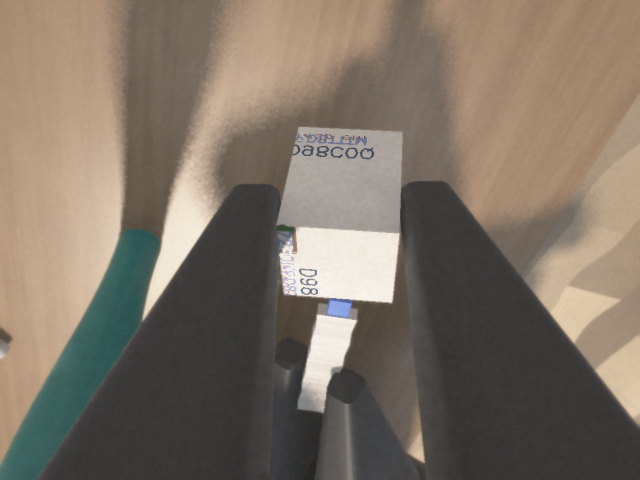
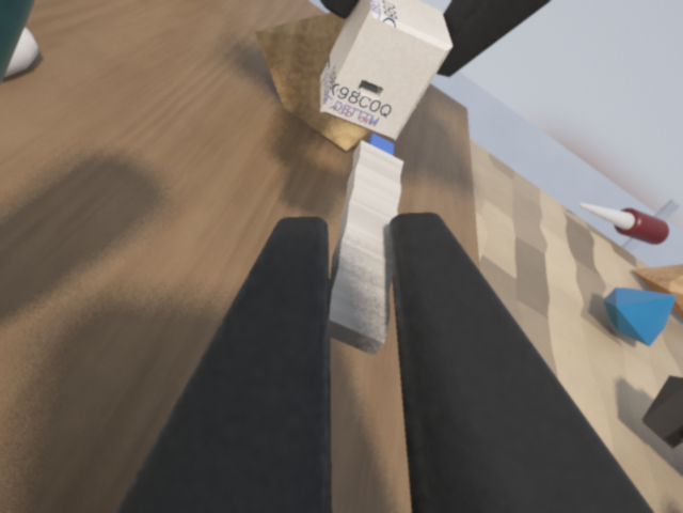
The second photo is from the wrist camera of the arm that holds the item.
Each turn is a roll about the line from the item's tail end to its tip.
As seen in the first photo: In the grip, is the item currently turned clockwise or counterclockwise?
counterclockwise

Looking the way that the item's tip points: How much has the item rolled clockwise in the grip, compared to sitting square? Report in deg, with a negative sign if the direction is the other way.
28

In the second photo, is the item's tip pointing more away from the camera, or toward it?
away

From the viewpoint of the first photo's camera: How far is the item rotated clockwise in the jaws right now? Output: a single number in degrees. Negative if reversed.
-28
